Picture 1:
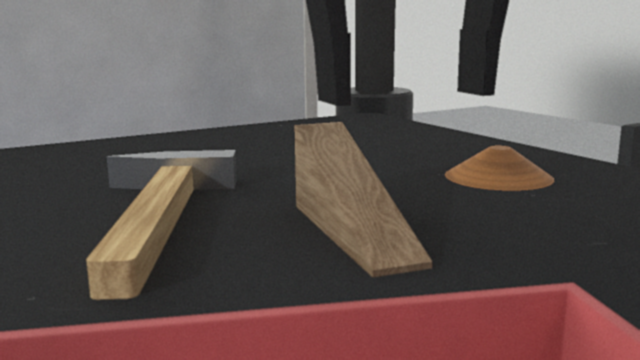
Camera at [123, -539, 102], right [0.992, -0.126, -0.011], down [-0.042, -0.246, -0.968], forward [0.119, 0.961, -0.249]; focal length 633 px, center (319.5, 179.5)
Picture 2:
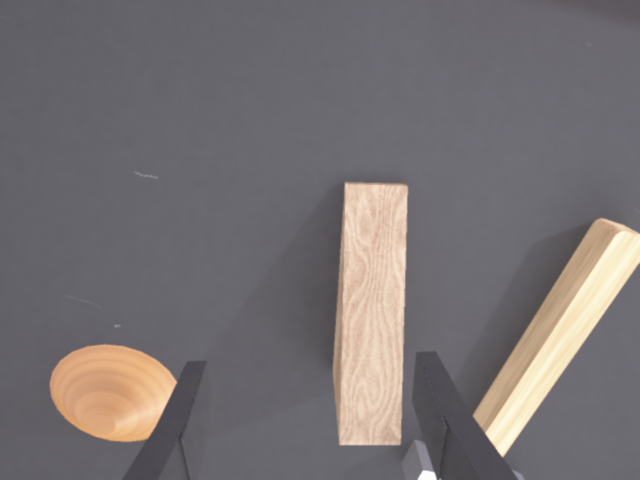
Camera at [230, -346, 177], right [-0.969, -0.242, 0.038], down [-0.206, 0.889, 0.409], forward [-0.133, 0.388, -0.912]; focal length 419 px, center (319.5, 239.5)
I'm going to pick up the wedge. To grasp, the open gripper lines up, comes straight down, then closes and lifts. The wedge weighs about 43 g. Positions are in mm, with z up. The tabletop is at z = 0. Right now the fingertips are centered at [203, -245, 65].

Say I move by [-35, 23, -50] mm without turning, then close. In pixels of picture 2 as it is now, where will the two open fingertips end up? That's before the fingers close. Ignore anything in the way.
[298, 358] and [441, 352]

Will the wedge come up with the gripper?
Yes

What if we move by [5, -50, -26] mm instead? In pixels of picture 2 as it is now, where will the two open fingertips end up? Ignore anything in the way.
[231, 223] and [429, 217]

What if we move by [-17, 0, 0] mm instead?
[260, 393] and [459, 384]
